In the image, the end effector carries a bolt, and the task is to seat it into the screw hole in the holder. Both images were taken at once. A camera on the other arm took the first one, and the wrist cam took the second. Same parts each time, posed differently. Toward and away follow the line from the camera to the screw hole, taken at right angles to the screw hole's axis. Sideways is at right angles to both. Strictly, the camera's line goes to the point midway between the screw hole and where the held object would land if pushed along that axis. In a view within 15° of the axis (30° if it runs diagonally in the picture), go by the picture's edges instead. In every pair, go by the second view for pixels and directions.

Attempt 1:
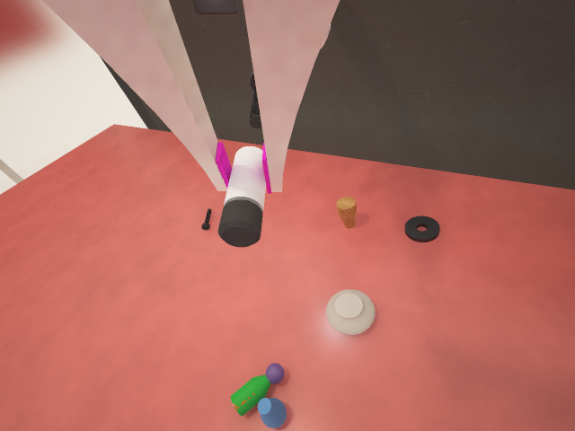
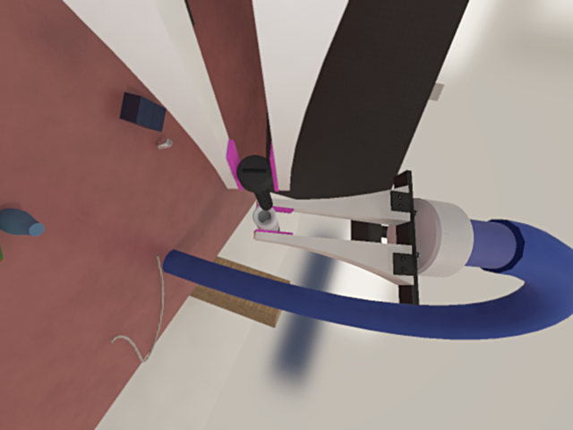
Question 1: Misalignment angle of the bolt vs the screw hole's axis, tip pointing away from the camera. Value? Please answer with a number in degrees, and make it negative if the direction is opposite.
0.7
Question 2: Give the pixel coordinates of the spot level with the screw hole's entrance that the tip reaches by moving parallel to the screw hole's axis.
(270, 215)

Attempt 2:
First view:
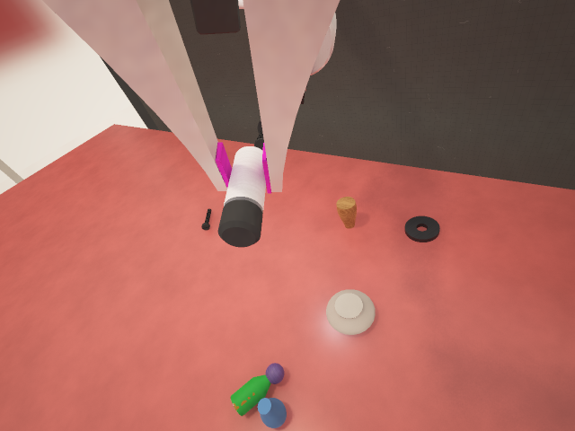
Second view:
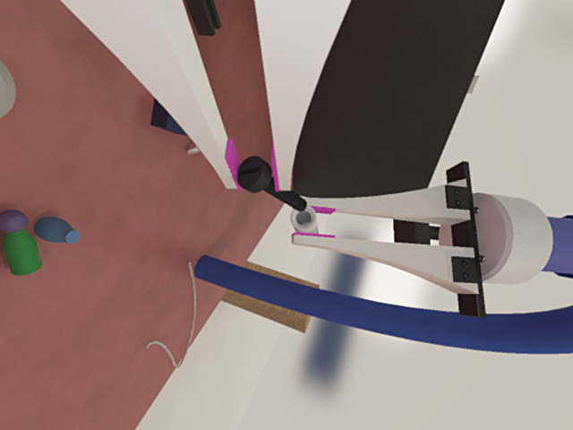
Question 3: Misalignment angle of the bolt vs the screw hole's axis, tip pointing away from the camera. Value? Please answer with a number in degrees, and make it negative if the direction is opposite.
-6.7
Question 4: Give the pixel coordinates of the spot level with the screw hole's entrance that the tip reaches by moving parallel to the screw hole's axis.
(302, 211)
